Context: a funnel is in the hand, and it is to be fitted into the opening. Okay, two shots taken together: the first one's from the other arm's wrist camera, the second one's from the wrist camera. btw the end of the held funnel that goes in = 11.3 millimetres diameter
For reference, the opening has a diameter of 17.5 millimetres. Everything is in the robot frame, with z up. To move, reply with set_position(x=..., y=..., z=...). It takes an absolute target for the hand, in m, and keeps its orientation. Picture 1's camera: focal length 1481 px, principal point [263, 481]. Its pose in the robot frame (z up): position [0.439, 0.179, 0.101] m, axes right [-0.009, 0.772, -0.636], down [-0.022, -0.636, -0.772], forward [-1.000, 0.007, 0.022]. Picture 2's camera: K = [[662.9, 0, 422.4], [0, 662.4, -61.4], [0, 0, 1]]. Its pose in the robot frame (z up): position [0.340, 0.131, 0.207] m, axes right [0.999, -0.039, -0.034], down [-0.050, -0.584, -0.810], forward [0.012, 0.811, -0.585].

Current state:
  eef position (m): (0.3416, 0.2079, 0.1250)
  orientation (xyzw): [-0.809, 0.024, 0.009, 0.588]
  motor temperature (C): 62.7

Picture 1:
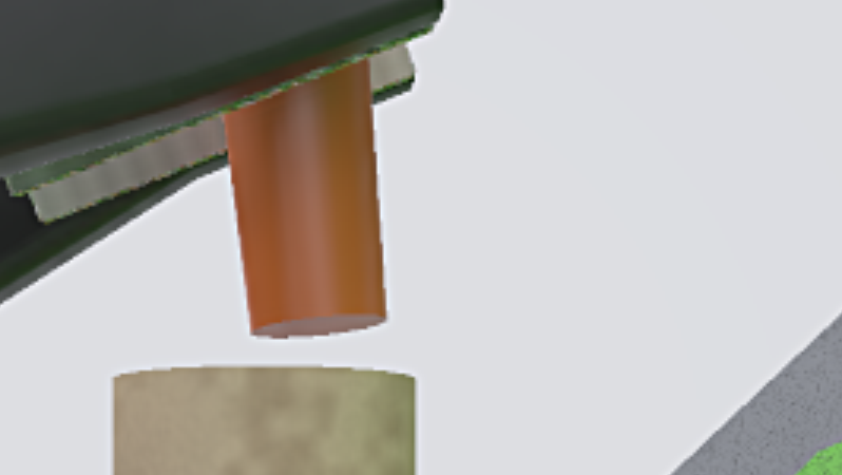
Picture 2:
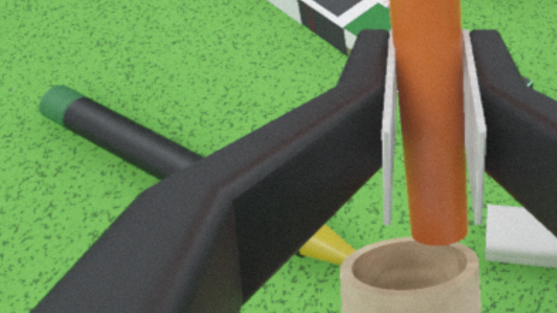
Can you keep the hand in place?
set_position(x=0.3416, y=0.2079, z=0.1250)
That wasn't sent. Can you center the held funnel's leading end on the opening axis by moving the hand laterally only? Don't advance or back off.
set_position(x=0.3368, y=0.2051, z=0.1273)
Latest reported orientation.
[-0.809, 0.024, 0.009, 0.588]
